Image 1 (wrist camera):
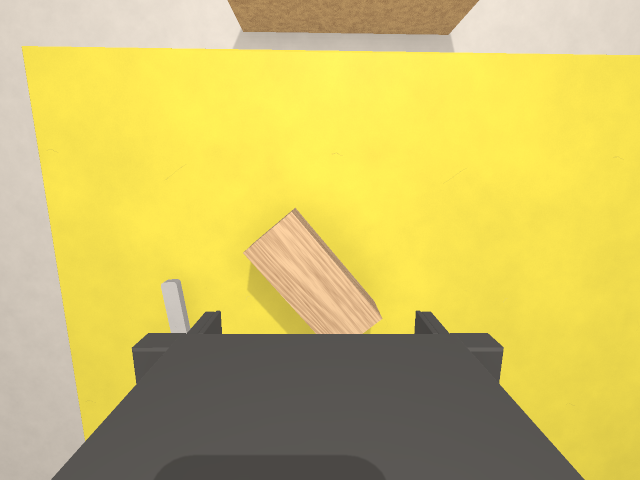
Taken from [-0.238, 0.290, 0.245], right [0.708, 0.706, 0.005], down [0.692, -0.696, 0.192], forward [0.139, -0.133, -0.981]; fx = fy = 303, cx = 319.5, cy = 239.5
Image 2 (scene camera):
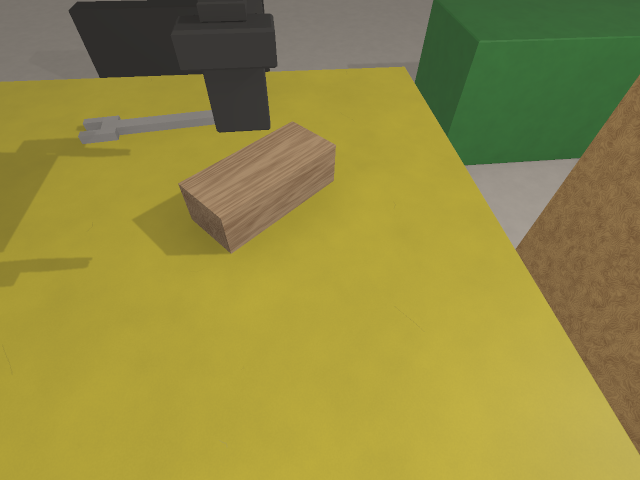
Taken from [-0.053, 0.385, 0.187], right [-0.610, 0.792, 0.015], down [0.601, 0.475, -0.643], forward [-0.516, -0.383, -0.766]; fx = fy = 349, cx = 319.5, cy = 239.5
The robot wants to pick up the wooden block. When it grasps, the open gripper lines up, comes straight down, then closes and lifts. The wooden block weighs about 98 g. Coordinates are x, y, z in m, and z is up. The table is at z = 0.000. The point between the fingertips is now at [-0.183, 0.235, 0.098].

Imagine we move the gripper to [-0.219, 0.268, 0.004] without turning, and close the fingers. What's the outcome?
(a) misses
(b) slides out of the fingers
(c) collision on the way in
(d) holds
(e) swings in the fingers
b
